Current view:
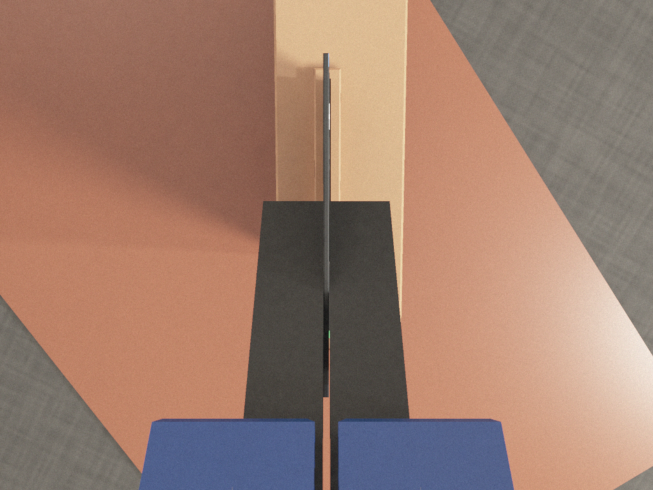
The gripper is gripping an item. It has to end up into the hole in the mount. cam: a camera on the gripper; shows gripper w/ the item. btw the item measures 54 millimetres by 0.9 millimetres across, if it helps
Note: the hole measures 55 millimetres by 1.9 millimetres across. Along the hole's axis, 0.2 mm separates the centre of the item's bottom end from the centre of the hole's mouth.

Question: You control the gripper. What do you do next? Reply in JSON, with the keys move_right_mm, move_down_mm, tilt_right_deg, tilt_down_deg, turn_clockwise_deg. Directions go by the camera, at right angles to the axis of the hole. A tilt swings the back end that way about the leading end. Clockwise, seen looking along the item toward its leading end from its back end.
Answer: {"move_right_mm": -0.1, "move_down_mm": -0.2, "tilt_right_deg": 0, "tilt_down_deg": 0, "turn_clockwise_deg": 0}
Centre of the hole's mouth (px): [327, 180]
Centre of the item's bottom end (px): [327, 181]
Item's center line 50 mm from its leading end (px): [327, 204]
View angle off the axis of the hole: 5°
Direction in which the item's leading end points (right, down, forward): [0.01, -0.18, 0.98]
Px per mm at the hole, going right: 3.6
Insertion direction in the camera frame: [0.00, -0.18, 0.98]
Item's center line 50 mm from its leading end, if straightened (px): [328, 203]
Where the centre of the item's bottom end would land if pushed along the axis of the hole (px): [327, 181]
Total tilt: 0°
